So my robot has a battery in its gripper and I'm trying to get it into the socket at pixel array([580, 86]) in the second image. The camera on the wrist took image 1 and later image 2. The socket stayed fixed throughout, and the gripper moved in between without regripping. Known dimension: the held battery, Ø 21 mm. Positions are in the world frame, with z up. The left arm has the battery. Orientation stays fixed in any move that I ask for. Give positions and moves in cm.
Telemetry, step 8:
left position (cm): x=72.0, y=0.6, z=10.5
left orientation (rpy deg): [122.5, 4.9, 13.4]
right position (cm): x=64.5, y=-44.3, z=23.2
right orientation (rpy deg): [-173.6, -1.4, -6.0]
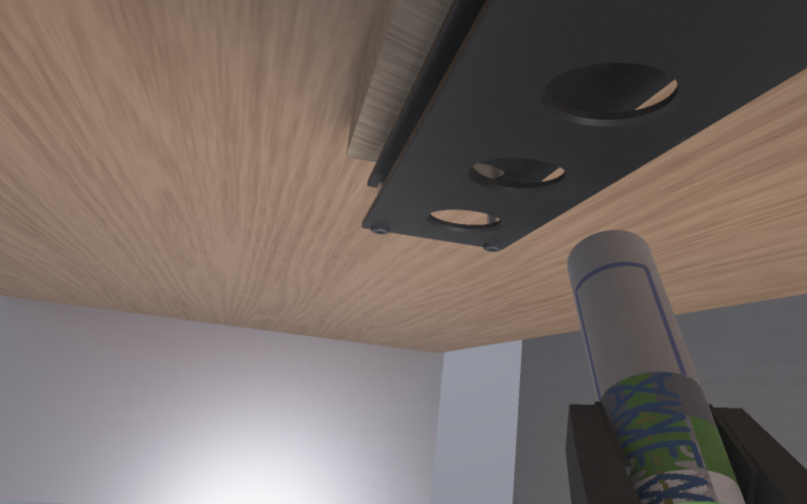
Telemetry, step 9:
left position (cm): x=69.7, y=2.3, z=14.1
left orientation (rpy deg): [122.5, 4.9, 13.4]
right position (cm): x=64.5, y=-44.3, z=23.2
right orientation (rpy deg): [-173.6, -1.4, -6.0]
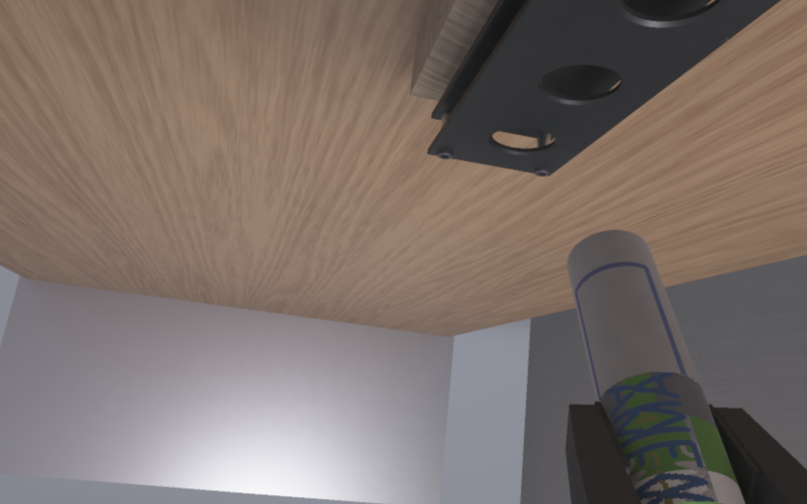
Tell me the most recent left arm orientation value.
[122.5, 4.9, 13.4]

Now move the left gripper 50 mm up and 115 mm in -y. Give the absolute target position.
x=69.7, y=-9.2, z=19.1
